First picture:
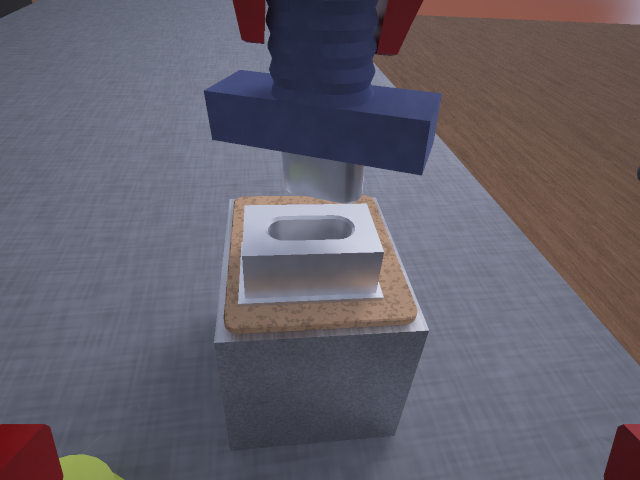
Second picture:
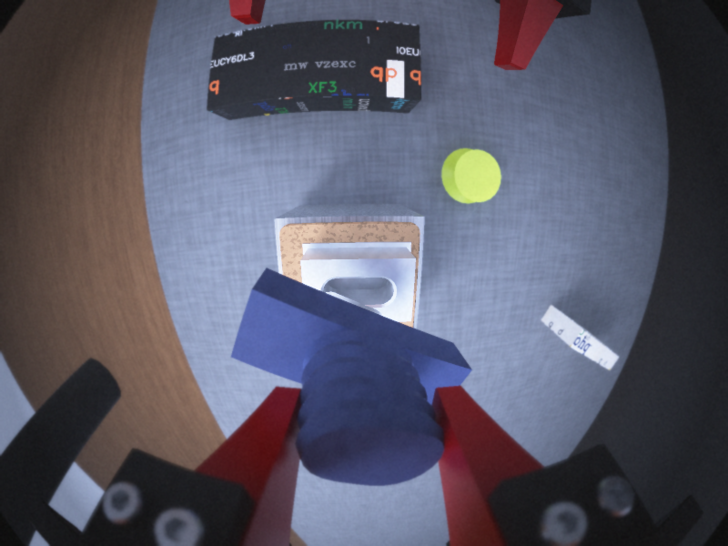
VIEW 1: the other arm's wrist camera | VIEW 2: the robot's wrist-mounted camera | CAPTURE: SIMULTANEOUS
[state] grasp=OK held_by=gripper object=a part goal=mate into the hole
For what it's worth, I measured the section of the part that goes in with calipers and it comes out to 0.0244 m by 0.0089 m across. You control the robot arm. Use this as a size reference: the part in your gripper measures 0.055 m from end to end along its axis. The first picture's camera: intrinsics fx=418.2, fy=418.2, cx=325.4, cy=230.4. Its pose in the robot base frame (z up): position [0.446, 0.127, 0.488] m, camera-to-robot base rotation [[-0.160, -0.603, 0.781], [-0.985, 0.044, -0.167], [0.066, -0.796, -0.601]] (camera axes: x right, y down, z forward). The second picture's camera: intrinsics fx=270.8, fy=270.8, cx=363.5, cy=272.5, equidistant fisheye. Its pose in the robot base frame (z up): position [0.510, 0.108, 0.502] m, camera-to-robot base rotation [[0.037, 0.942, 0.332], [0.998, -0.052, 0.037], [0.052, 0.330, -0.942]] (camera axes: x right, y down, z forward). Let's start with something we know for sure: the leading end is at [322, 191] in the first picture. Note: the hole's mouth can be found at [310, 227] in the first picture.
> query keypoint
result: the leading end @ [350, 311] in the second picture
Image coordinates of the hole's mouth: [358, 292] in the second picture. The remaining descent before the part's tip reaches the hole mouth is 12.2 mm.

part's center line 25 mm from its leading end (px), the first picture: [322, 110]
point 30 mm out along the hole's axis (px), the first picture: [315, 138]
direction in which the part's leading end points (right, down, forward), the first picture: [0.00, 0.80, 0.61]
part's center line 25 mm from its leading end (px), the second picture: [357, 358]
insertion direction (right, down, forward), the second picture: [-0.05, -0.33, 0.94]
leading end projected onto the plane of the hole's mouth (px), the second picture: [350, 296]
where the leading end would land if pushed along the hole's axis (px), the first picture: [320, 224]
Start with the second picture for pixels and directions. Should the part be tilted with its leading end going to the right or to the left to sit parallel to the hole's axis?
right
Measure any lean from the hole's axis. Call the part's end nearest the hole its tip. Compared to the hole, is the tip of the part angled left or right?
Left.
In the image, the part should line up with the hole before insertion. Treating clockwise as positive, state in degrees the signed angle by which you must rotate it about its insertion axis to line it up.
-27°
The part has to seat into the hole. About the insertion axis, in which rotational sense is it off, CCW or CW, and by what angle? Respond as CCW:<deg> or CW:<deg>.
CW:27
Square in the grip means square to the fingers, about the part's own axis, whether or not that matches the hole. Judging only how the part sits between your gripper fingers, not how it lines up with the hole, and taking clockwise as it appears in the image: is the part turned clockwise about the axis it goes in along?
Yes
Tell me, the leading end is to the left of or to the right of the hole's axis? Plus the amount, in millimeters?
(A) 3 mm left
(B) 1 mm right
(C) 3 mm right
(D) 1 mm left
A
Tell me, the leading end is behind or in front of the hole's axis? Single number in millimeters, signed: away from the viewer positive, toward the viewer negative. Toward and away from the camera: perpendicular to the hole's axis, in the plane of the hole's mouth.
1
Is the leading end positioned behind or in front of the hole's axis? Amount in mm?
behind, 1 mm
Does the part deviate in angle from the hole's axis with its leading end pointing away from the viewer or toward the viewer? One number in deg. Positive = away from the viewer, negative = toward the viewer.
0
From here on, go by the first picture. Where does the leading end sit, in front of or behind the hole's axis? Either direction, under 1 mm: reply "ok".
behind
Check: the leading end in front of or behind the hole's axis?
behind
